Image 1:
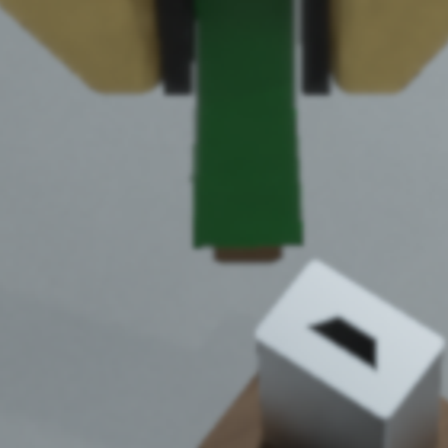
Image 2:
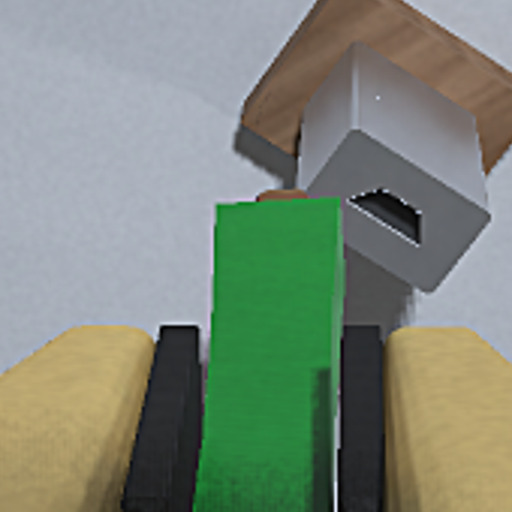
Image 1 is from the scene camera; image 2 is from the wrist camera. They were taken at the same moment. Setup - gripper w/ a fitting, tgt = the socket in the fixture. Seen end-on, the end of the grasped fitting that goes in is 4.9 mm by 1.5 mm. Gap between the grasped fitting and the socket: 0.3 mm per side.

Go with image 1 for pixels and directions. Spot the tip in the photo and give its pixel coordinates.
[247, 257]

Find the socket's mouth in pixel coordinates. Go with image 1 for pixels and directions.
[349, 338]

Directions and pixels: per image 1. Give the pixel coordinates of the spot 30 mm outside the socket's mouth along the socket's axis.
[349, 126]

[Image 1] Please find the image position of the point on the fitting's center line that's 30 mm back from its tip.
[245, 29]

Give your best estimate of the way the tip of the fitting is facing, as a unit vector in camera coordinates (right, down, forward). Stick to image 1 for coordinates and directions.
[0.00, 0.48, 0.88]

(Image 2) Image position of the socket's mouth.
[392, 212]

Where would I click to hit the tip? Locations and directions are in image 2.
[283, 197]

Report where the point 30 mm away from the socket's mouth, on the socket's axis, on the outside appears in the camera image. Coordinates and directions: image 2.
[400, 459]

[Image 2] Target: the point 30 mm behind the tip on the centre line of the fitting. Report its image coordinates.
[269, 452]

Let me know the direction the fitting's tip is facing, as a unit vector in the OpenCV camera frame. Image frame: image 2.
[-0.01, -0.33, 0.95]

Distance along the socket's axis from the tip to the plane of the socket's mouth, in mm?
5.4 mm

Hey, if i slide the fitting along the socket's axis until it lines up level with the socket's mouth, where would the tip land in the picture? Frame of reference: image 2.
[286, 163]

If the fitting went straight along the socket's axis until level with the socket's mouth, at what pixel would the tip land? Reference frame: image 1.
[249, 292]

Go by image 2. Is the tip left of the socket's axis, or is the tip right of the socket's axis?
Left

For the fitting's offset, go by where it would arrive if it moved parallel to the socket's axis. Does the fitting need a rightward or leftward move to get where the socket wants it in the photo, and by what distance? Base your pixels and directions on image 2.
Rightward, 7.3 mm

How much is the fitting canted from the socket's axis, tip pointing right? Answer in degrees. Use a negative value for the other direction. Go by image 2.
-1

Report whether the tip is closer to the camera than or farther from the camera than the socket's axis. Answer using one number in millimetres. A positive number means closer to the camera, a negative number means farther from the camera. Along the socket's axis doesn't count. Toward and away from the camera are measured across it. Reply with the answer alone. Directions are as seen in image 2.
3.4

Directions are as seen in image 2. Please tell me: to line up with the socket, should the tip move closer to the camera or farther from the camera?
Farther

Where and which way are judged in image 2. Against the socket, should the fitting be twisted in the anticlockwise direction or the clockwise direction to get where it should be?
clockwise

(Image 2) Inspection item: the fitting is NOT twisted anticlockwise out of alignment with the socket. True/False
False

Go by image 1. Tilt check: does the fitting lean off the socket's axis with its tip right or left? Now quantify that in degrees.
Left, 1 degree

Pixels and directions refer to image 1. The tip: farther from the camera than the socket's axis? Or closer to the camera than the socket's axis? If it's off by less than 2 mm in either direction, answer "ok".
Farther

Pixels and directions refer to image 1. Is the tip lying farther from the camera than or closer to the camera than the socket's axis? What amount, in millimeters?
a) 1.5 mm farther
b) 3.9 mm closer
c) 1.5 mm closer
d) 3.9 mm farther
d
